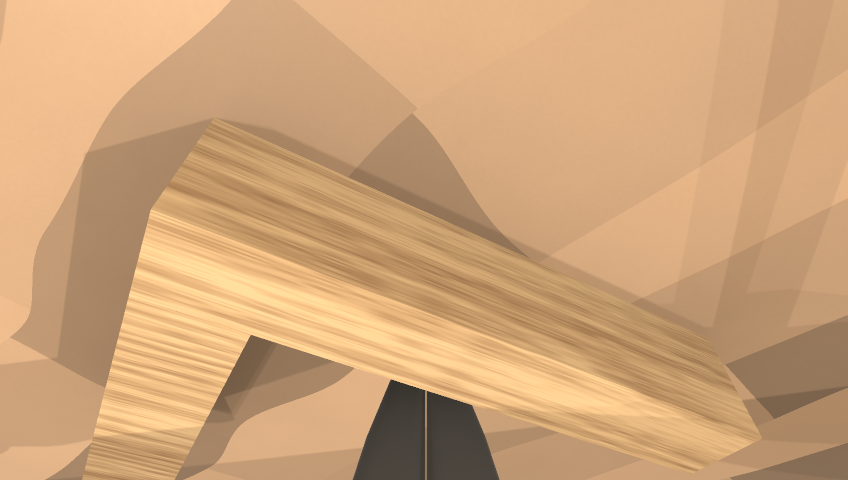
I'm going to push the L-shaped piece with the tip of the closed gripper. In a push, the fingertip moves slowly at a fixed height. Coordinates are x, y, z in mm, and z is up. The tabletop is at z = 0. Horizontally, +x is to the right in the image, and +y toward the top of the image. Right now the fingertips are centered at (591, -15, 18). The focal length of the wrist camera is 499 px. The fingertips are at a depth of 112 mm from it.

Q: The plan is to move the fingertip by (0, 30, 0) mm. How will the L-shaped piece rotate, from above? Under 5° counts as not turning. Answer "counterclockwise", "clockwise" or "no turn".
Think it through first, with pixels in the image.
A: The push goes from (425, 380) to (426, 287).
In the image, it goes mostly up.
The center of mass is at (361, 340). Projected to the push's height, it's at (359, 356).
The push's line passes right of the center of mass.
Pushing up, right of the center of mass, turns it counterclockwise.
Answer: counterclockwise
